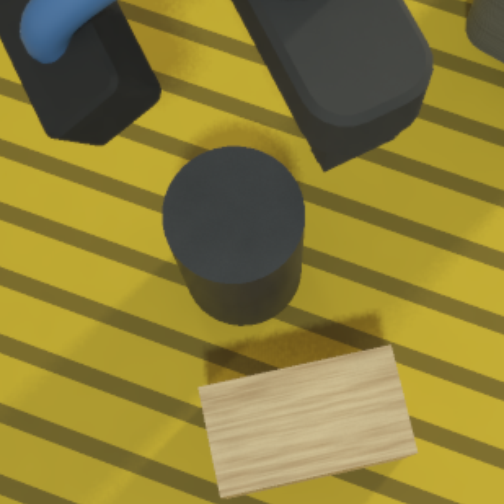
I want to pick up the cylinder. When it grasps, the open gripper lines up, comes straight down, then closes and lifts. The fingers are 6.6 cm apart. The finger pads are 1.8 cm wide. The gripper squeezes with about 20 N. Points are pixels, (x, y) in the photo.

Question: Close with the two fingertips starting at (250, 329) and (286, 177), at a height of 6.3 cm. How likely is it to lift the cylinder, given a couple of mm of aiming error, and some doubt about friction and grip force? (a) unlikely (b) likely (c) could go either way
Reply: b
